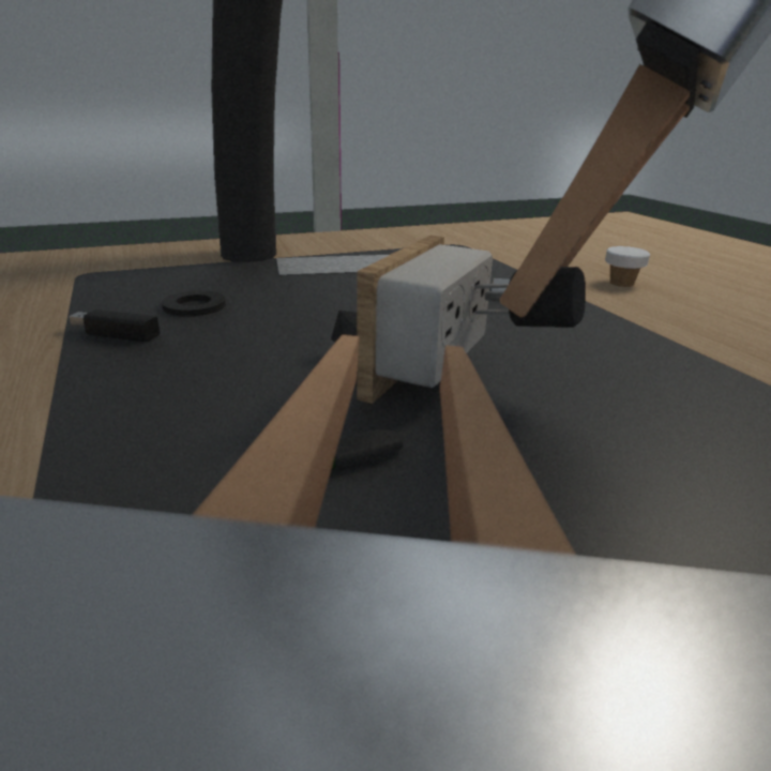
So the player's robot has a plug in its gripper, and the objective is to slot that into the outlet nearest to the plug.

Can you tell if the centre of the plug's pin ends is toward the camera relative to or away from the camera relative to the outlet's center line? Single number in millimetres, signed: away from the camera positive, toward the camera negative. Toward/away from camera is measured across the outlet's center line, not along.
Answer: -3.1

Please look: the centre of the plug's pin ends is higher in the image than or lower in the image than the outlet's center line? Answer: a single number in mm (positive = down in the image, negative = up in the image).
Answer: 1.6

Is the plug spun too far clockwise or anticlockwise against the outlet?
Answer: clockwise

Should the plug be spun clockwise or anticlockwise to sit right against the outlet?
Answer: anticlockwise

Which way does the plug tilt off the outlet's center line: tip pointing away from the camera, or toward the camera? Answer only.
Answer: Away

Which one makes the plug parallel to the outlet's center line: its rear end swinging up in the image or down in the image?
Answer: Down

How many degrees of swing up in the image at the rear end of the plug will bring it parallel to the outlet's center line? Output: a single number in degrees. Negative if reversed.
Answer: -9
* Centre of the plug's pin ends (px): [481, 297]
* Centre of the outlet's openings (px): [479, 294]
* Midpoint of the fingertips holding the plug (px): [519, 304]
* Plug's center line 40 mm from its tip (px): [559, 297]
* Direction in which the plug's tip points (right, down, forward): [-0.84, -0.07, 0.54]
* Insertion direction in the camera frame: [-0.90, -0.21, 0.39]
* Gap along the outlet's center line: 2.3 mm
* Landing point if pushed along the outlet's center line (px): [476, 297]
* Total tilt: 12°
